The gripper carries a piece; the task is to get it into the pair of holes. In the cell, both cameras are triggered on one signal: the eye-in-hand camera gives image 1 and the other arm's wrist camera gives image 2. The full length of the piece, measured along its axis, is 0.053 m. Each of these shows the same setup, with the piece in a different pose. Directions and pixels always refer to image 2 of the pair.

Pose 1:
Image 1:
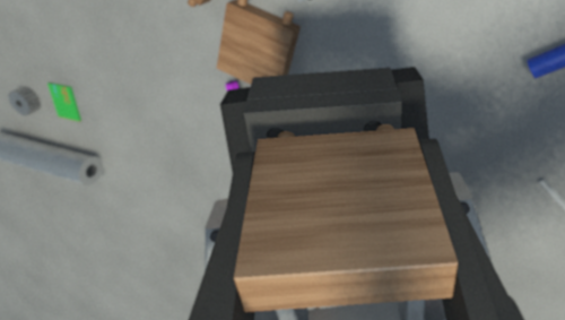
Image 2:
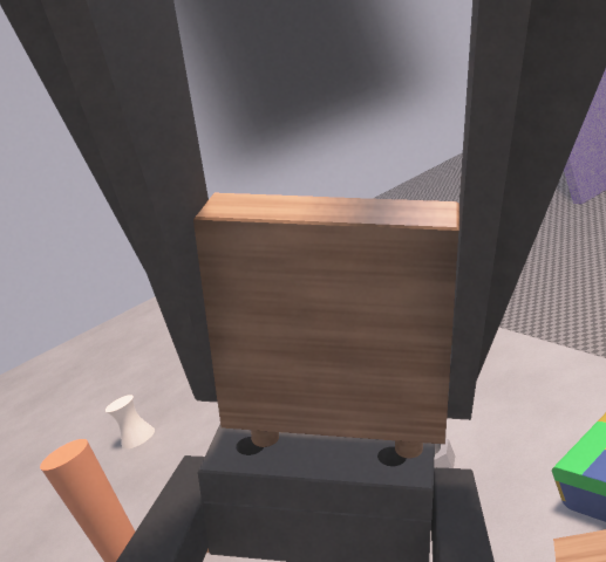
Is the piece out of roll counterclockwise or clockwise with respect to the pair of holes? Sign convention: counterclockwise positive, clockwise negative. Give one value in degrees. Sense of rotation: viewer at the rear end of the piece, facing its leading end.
0
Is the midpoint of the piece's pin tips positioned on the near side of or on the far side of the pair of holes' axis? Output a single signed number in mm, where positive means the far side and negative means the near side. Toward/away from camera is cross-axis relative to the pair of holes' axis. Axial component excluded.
-0.5
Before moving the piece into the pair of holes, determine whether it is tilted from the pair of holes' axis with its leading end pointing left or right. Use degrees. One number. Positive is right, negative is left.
0
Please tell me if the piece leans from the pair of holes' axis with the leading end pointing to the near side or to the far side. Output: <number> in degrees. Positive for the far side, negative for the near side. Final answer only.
+2
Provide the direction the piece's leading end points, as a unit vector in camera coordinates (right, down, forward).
[0.01, 0.87, 0.49]
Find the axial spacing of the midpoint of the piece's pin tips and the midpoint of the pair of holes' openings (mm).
1.7 mm

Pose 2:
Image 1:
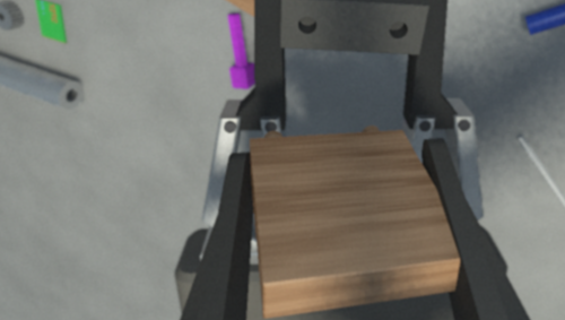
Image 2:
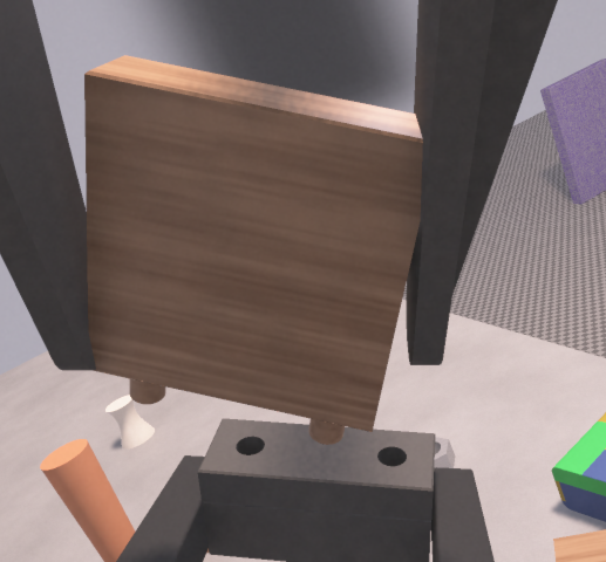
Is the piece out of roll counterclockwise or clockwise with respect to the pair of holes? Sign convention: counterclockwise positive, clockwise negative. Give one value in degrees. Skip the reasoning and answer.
-1
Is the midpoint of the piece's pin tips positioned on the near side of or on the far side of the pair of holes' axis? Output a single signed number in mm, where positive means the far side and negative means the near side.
-20.6
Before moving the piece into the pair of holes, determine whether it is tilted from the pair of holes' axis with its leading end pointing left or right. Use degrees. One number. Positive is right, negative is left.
-10
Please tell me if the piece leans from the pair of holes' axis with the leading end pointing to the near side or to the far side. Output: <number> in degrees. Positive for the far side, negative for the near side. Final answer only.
+3
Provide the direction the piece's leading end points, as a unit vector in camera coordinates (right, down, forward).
[-0.17, 0.87, 0.47]
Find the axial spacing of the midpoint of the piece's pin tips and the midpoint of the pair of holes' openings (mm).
26.6 mm

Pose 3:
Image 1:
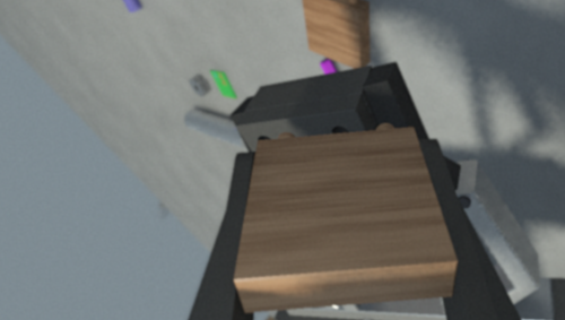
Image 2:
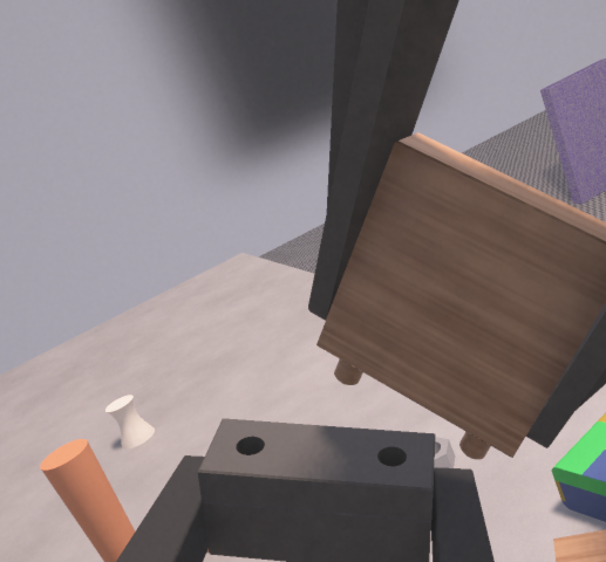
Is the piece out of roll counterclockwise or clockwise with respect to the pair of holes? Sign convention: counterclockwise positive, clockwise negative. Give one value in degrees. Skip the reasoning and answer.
-18
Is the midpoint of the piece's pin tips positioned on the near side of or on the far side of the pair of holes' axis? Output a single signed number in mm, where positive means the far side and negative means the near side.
+3.4
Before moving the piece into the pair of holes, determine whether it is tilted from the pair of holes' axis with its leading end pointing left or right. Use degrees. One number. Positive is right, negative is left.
-20
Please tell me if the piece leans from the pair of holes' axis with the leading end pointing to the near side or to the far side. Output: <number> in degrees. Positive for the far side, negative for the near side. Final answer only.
+1
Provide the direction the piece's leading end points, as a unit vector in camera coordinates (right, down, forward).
[-0.33, 0.83, 0.45]
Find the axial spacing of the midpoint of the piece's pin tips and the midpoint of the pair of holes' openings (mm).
6.7 mm

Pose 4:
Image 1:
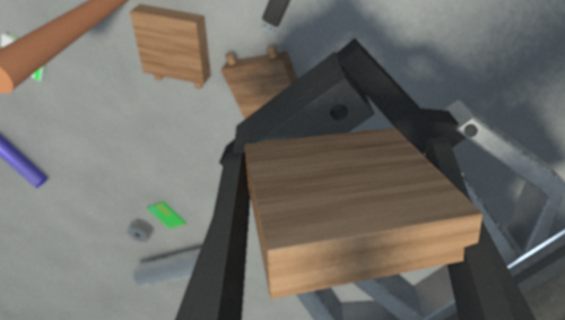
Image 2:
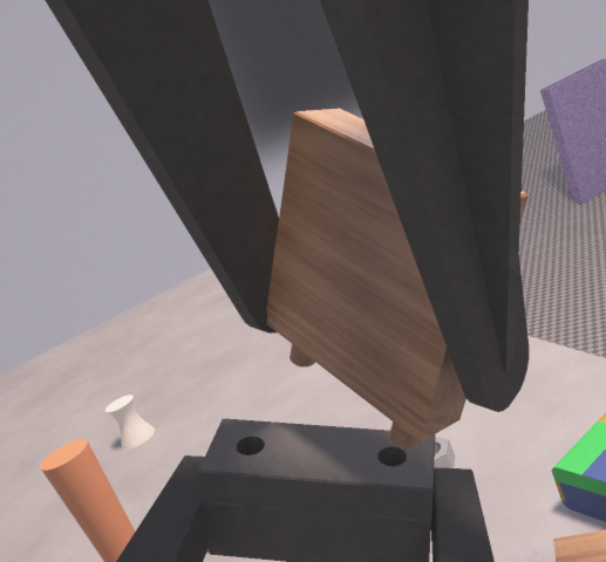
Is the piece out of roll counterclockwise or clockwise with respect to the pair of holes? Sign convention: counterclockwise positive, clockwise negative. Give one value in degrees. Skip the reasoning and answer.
-39
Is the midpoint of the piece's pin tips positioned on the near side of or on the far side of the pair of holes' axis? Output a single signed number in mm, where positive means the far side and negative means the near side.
+1.5
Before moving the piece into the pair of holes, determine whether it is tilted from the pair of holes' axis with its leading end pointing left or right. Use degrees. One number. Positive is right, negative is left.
-10
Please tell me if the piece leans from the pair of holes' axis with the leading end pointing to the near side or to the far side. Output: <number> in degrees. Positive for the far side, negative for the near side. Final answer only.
+1
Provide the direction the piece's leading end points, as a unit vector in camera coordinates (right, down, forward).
[-0.18, 0.87, 0.46]
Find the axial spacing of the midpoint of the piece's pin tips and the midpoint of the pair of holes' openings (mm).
12.0 mm

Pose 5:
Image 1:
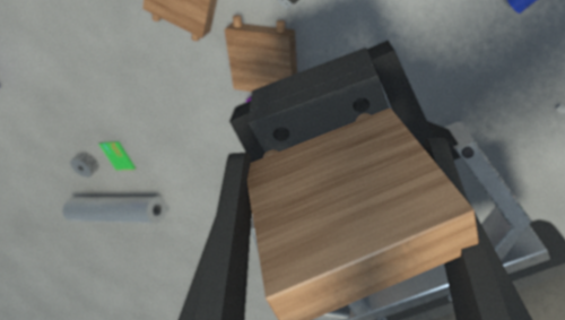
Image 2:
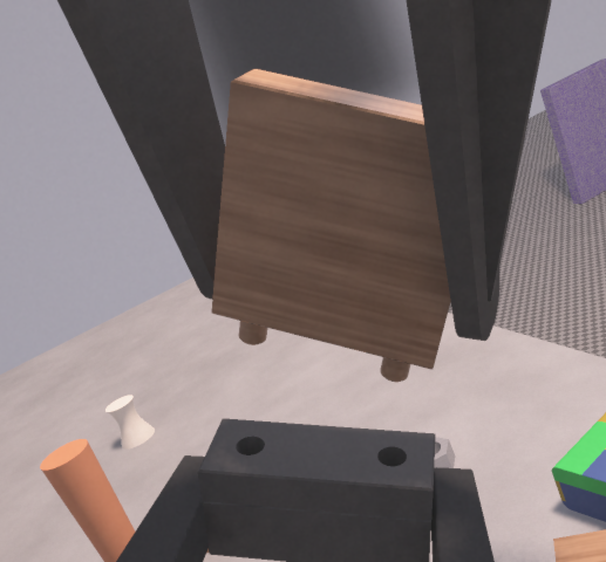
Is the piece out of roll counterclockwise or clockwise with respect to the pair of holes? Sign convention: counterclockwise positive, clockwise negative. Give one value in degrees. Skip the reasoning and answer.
-5
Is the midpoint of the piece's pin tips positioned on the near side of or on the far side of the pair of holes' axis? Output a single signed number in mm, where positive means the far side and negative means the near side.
+6.1
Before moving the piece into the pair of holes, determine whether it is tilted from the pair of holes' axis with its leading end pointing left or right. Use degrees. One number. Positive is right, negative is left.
-10
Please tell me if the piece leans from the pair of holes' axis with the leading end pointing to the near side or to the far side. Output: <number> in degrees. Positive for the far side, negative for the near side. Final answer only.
+1
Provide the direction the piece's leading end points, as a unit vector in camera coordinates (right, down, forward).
[-0.17, 0.87, 0.46]
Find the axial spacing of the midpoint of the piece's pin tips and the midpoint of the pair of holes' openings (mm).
19.1 mm

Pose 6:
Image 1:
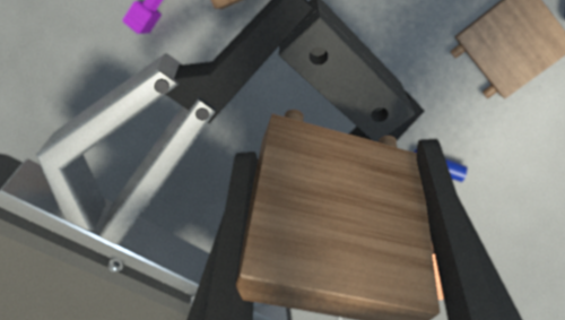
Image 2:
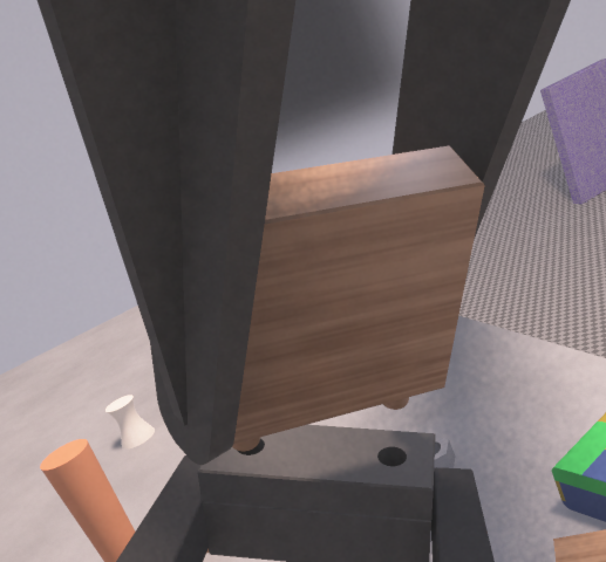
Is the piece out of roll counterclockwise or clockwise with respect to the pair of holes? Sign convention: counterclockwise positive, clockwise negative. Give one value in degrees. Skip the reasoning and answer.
+28
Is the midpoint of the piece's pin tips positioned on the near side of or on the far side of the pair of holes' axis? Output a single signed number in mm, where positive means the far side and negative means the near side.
-7.4
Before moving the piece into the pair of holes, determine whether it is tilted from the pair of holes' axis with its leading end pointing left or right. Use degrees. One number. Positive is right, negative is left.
-2
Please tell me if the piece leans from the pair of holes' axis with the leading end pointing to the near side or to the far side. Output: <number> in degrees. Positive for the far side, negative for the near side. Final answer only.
+14
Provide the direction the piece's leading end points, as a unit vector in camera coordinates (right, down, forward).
[-0.05, 0.75, 0.65]
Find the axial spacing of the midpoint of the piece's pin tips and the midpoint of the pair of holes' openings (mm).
13.9 mm
